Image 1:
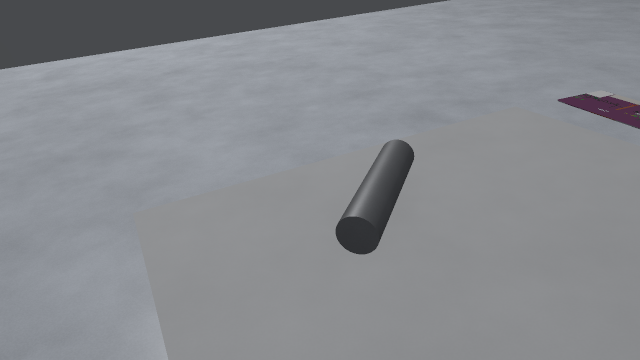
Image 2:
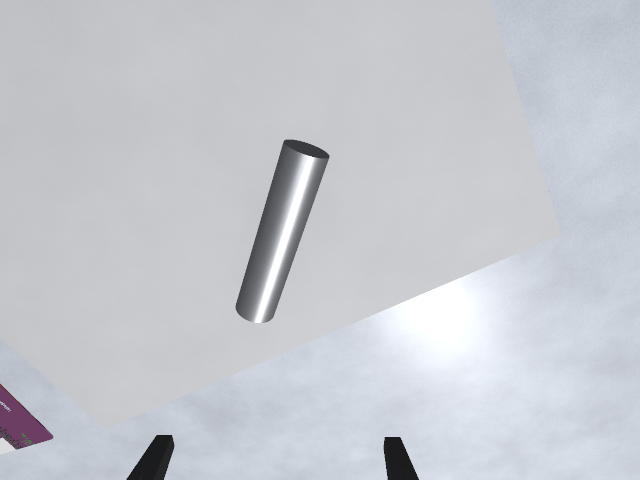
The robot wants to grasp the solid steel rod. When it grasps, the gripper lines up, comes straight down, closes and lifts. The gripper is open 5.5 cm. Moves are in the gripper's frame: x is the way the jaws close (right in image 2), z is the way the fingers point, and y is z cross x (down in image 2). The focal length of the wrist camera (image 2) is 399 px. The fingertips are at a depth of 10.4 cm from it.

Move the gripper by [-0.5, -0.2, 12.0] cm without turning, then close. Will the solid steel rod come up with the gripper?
Yes.

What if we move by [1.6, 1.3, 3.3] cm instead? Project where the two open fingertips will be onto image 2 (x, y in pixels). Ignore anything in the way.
[256, 380] and [413, 382]
